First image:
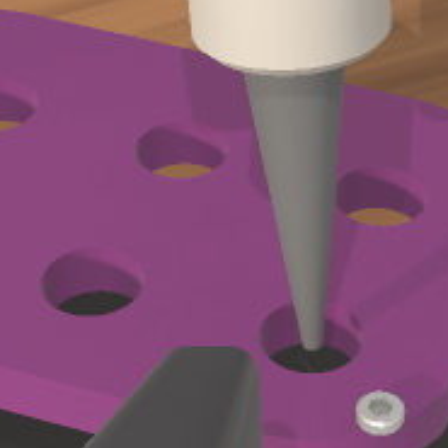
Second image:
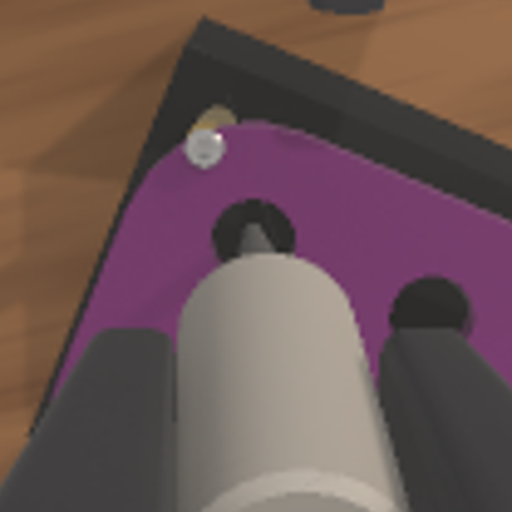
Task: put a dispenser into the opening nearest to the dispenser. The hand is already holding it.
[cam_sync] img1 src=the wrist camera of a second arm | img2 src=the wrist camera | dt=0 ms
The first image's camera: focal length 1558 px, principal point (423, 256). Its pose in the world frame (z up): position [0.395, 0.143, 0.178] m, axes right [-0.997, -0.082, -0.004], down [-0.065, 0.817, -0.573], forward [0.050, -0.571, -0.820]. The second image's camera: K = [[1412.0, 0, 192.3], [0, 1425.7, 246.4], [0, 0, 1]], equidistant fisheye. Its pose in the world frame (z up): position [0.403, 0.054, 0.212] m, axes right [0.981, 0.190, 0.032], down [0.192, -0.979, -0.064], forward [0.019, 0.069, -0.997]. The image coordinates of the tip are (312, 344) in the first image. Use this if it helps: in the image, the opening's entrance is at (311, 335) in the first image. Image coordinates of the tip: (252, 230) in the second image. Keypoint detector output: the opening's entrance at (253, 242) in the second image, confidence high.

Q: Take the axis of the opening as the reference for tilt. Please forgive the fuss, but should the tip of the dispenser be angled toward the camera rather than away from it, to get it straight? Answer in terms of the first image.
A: No
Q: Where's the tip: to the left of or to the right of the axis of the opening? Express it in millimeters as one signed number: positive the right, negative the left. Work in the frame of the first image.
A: 0.2
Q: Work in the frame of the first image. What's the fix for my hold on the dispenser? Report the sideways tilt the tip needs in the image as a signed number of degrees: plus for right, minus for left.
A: -4.3°
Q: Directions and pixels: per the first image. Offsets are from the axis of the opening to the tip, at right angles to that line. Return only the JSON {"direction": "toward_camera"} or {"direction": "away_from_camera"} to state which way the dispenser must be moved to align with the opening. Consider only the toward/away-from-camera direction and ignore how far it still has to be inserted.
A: {"direction": "away_from_camera"}
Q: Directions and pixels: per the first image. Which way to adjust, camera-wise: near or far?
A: Far.
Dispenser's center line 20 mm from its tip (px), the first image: (300, 156)
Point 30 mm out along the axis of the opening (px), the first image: (317, 71)
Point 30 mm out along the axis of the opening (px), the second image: (246, 295)
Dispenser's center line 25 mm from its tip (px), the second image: (263, 310)
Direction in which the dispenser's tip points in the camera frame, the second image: [0.00, -0.31, 0.95]
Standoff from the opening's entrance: 0.3 mm
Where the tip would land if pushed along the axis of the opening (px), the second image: (252, 229)
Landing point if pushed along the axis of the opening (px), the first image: (312, 346)
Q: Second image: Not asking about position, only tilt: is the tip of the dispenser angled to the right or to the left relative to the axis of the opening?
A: Left
